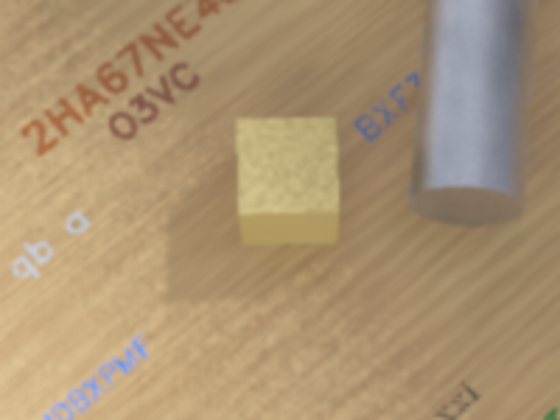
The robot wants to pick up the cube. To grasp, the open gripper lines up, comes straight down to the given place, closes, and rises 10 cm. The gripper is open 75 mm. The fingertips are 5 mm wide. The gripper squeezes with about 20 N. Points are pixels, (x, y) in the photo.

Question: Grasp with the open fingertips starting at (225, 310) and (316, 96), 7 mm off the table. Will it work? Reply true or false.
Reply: true
